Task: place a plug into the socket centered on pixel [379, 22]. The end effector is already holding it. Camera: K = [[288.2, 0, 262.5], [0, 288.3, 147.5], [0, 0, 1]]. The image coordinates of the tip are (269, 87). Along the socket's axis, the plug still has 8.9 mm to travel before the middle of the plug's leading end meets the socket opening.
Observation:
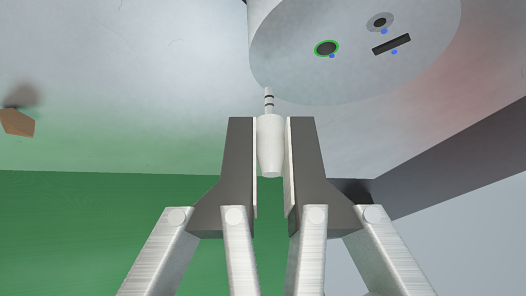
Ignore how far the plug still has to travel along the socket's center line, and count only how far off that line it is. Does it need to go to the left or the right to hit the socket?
right

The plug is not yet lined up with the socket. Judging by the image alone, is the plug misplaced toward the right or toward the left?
Toward the left

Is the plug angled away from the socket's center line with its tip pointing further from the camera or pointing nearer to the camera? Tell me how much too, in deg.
further, 1°

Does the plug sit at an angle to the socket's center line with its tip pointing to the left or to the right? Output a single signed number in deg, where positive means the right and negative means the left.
2

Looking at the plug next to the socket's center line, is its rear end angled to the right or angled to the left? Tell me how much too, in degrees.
left, 2°

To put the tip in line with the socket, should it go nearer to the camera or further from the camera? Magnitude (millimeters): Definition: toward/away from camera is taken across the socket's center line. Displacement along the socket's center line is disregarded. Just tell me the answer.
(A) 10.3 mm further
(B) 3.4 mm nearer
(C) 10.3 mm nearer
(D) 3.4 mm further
C

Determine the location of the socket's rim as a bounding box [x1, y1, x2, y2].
[373, 17, 386, 27]

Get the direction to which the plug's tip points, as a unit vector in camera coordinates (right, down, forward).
[-0.01, -0.92, 0.39]

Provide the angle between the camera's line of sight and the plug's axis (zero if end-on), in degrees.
56°

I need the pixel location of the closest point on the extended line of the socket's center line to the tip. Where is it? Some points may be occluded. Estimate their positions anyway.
(385, 44)

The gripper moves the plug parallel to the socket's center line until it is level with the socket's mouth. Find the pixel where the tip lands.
(267, 68)

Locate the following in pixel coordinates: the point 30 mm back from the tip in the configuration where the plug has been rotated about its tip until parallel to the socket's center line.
(274, 162)
